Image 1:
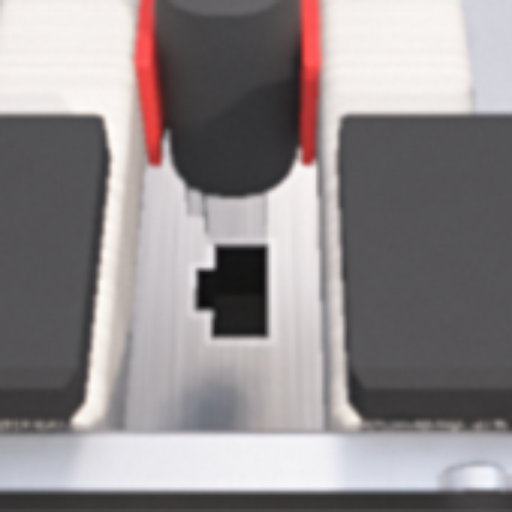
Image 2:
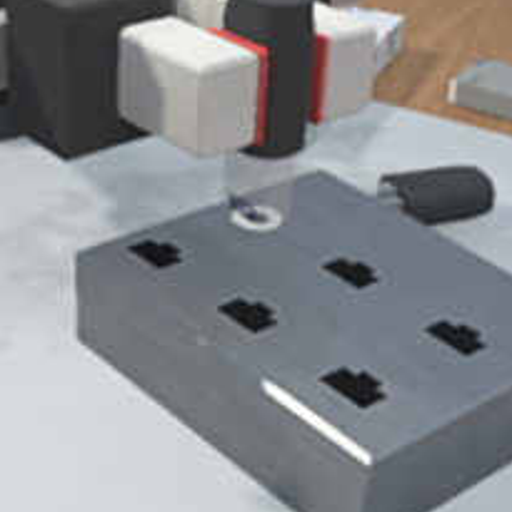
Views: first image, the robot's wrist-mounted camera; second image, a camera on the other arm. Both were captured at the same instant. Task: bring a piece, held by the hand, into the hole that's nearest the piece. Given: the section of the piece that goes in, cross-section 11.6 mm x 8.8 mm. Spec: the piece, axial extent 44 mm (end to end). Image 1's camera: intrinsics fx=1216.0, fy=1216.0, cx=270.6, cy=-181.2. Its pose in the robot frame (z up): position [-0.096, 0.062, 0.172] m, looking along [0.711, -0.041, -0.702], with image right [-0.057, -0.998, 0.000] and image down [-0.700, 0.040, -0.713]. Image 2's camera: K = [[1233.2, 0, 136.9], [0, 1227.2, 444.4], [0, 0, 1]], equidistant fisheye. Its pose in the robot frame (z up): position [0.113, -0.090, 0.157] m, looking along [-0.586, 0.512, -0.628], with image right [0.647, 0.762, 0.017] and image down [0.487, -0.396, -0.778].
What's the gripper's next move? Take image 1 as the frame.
It's lined up and straight, so push it straight in.
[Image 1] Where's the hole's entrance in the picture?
(241, 290)
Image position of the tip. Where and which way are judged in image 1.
(238, 197)
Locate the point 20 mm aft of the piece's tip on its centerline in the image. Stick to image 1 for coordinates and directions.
(233, 98)
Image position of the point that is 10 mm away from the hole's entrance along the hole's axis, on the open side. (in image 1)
(239, 253)
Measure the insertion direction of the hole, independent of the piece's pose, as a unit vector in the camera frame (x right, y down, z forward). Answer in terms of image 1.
[0.00, 0.71, 0.70]
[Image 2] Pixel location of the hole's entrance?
(246, 315)
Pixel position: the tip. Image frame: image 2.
(254, 213)
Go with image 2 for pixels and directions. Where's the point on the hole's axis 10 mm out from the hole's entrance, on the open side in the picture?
(250, 273)
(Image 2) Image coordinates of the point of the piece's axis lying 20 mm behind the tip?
(262, 117)
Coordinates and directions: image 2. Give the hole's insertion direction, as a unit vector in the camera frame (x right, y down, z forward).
[-0.02, 0.78, 0.63]
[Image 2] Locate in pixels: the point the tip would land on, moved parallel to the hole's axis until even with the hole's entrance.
(246, 315)
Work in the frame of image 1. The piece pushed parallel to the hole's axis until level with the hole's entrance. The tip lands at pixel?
(241, 289)
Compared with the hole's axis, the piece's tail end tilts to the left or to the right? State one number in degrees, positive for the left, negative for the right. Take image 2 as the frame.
0
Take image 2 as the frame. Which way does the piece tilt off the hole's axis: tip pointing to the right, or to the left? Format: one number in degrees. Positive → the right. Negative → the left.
0
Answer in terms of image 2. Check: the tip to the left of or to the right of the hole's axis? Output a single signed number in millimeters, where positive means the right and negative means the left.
0
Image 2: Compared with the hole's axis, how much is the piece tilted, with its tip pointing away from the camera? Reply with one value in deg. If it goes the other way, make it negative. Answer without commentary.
0
